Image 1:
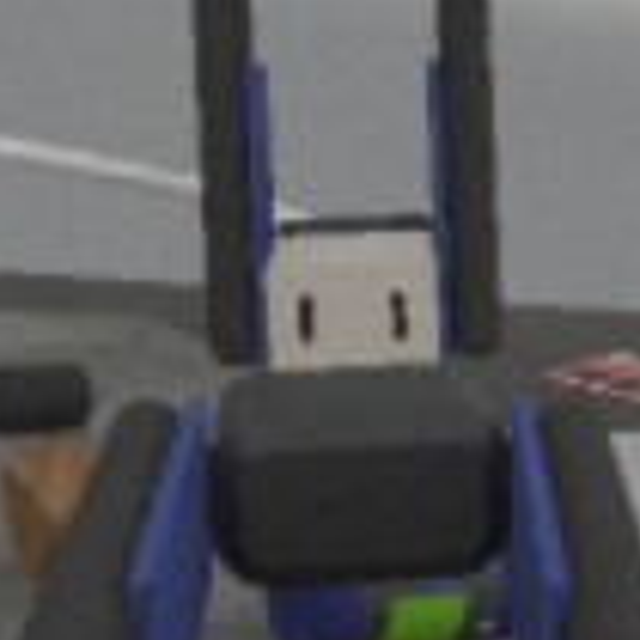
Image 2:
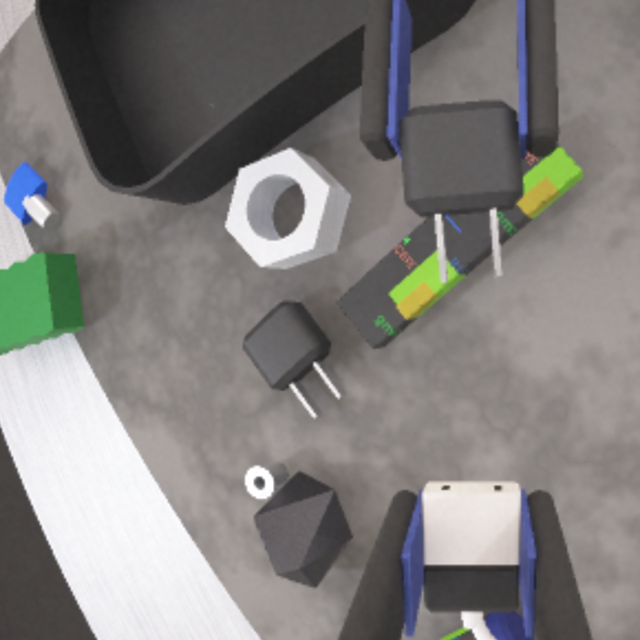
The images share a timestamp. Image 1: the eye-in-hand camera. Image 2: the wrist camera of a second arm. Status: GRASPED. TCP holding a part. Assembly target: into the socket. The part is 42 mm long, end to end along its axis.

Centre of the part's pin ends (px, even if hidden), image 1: [340, 407]
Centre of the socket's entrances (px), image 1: [352, 318]
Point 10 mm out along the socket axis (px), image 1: [351, 339]
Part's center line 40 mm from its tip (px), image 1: [362, 500]
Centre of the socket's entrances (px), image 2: [471, 487]
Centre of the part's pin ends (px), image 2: [471, 280]
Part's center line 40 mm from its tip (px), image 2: [457, 115]
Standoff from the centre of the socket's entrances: 49.8 mm
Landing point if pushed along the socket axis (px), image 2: [471, 491]
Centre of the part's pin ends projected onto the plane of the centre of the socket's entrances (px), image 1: [351, 287]
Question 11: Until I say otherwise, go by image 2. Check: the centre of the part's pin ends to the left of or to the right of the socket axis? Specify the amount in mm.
Left, 0.1 mm
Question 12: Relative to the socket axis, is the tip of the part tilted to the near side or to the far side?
Far side
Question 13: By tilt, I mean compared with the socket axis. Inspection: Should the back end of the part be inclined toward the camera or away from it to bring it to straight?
The back end should be inclined 7° away from the camera.
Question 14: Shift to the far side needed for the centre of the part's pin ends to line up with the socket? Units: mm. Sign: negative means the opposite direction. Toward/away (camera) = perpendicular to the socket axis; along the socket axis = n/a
4.3
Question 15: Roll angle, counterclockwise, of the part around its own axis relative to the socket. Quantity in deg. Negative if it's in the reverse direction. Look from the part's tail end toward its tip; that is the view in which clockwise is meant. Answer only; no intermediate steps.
0
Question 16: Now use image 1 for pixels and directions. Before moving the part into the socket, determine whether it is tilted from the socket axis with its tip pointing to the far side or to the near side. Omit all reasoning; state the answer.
Far side
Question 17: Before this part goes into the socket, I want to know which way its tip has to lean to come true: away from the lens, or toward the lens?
Toward the lens
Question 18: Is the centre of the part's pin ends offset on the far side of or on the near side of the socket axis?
Near side
